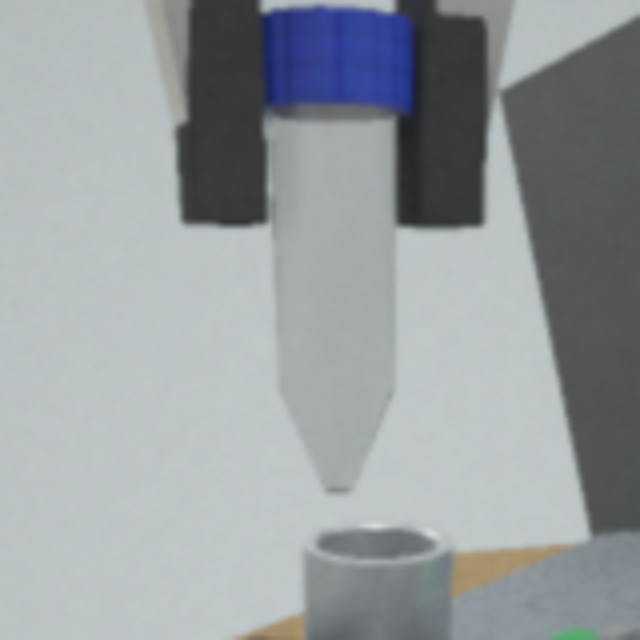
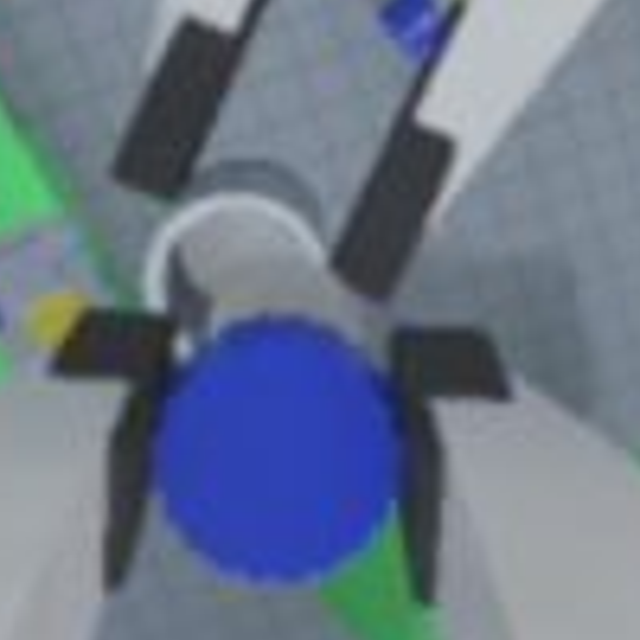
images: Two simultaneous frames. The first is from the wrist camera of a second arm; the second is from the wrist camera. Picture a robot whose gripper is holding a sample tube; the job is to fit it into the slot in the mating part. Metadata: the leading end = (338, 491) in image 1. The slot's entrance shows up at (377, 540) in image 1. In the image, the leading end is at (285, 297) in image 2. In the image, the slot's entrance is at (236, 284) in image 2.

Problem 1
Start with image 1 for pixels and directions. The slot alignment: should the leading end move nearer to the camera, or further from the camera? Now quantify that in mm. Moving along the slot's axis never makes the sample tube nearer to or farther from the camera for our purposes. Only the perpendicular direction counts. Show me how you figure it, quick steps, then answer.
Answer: Image 1: leading end at (338, 491), slot at (377, 540)
Image 2: leading end at (285, 297), slot at (236, 284)
Let g be the gap along the axis, d the offset away from image 1's camera, and s the offset to the right in image 1
s ≈ -4.7 mm
In image 1 it looks 6.0 mm out along the axis: 0.96 g + 0.28 d + 0.01 s = 6.0
In image 2 it looks 0.4 mm out along the axis: 0.22 g + 0.96 d - 0.18 s = 0.4
Solving: g = 6.9 mm, d = -2.0 mm
So: Further, 2.0 mm
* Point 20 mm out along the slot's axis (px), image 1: (376, 379)
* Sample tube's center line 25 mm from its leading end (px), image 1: (334, 275)
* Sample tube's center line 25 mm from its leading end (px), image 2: (281, 364)
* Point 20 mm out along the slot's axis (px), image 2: (227, 331)
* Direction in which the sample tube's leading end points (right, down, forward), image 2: [-0.01, -0.16, 0.99]
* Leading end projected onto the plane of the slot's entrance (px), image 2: (286, 282)
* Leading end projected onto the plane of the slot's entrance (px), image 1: (339, 545)

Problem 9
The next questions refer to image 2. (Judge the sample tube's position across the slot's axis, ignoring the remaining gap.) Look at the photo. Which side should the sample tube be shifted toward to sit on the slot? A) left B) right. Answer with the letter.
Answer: A

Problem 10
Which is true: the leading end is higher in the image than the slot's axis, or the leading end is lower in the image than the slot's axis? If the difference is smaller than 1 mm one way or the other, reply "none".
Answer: none
